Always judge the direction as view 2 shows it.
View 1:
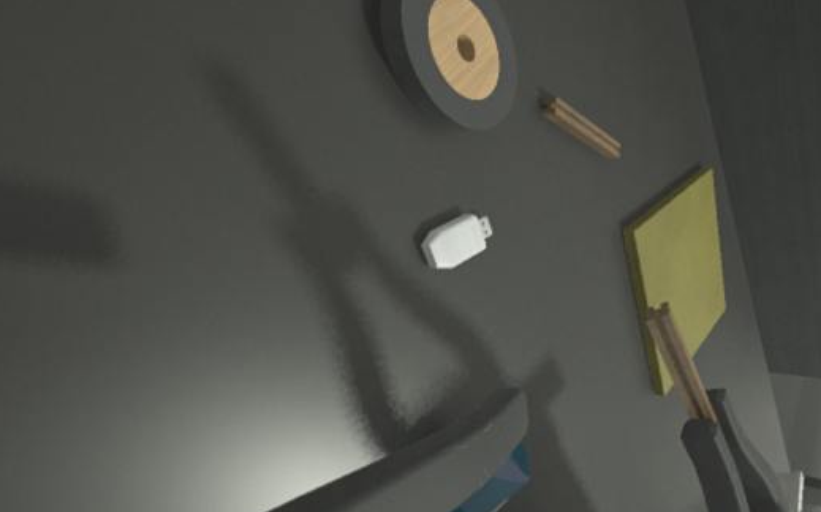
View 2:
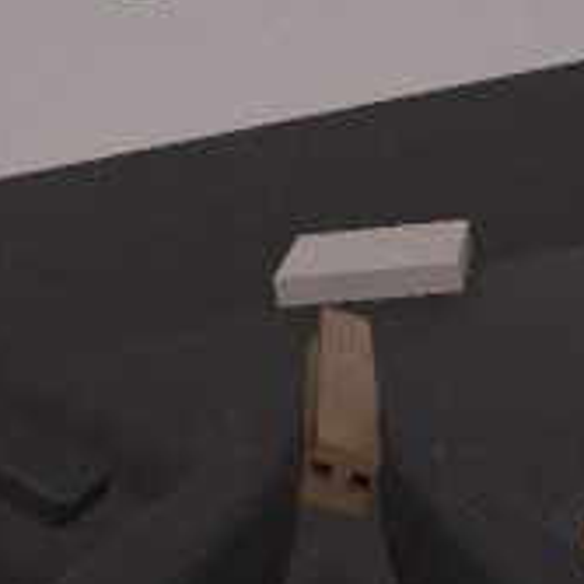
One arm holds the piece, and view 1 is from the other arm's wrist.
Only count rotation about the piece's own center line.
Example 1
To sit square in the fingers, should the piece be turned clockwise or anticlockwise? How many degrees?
18 deg anticlockwise
